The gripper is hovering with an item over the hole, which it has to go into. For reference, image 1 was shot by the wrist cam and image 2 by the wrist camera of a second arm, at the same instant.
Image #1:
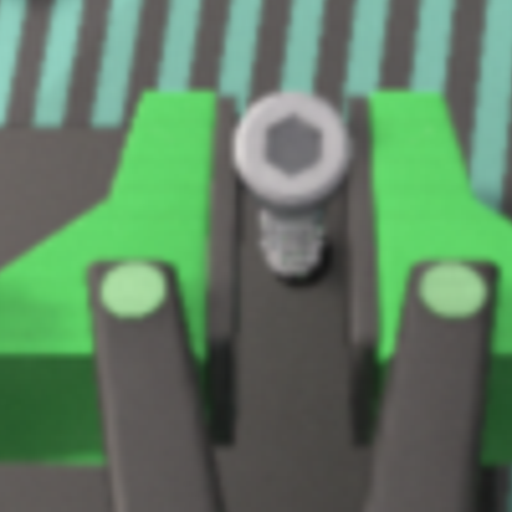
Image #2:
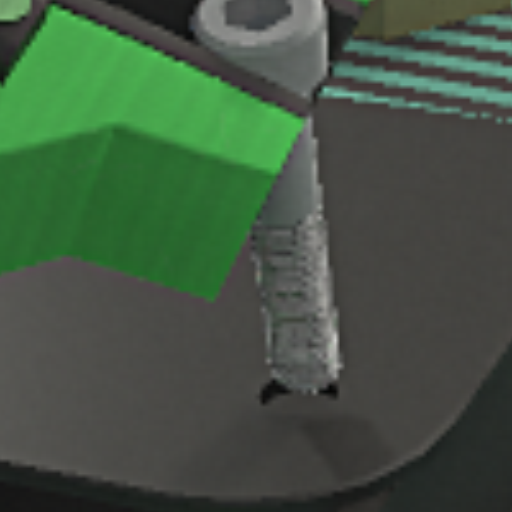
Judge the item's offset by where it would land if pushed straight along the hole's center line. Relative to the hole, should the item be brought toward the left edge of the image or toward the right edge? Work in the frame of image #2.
It should be brought toward the left edge.
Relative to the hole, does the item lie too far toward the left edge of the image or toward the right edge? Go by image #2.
It lies too far toward the right edge.
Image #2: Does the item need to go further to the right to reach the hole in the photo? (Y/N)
N
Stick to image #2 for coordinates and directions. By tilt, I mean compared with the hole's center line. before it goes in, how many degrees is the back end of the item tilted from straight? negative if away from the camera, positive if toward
+17°
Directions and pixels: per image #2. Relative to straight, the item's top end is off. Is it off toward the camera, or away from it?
toward
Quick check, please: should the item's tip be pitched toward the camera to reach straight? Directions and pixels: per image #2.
Yes
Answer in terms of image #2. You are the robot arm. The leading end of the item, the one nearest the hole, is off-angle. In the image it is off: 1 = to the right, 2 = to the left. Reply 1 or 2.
1
